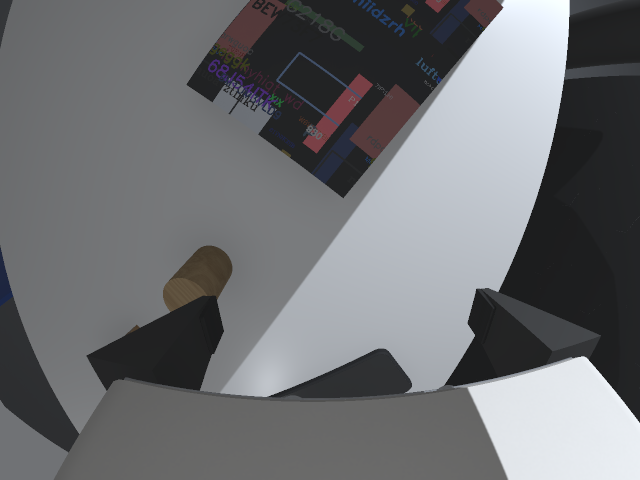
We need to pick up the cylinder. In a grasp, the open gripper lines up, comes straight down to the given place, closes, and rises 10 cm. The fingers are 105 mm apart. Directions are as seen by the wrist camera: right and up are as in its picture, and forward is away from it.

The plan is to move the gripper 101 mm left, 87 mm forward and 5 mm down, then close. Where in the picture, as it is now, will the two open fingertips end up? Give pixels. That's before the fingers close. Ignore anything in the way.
(140, 284) and (267, 287)

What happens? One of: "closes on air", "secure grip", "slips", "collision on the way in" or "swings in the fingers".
secure grip
